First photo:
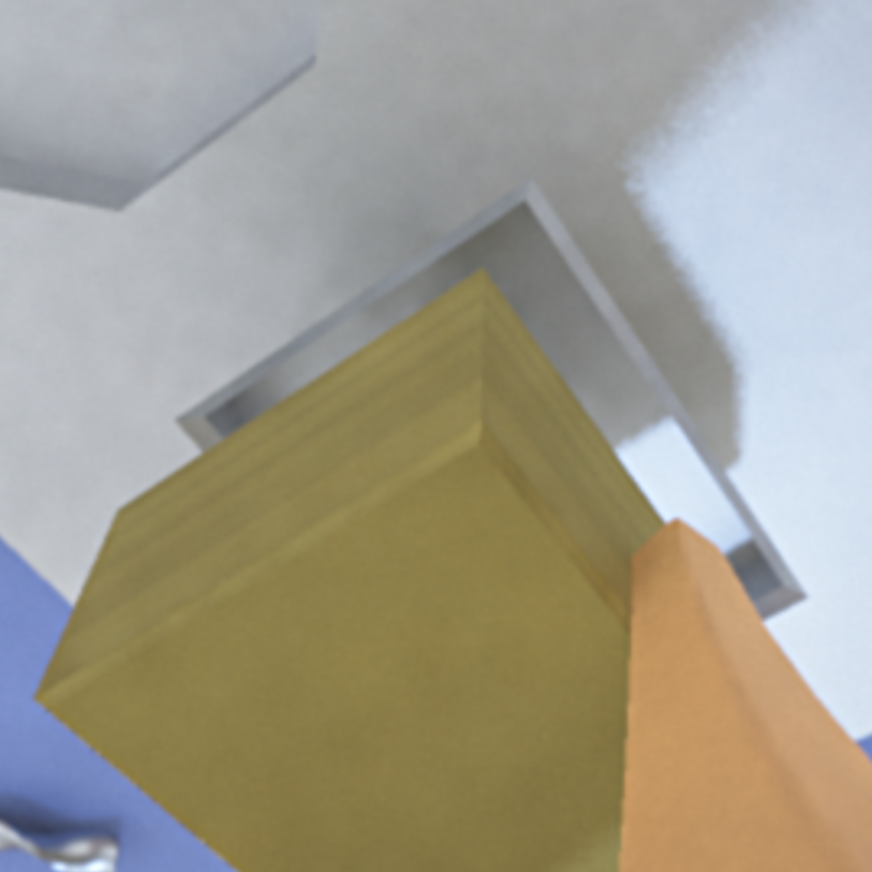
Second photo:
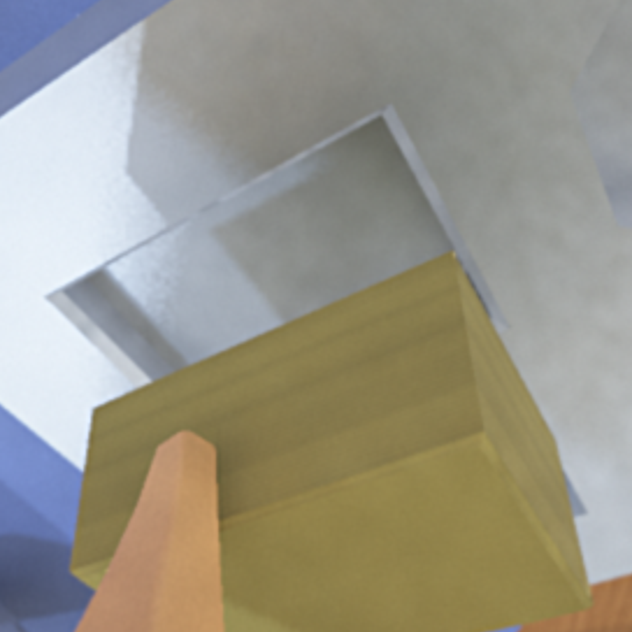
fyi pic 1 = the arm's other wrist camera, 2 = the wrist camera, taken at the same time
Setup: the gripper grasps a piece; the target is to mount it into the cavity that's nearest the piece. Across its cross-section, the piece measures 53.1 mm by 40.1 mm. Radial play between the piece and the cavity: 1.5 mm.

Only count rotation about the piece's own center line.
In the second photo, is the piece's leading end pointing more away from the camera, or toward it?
away
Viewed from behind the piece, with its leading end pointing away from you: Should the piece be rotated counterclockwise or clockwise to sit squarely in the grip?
counterclockwise
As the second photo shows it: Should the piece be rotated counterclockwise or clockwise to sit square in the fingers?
counterclockwise
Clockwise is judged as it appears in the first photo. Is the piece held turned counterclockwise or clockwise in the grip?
clockwise
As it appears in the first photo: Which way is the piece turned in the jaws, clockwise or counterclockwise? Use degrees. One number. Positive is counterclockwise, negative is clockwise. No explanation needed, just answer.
-15
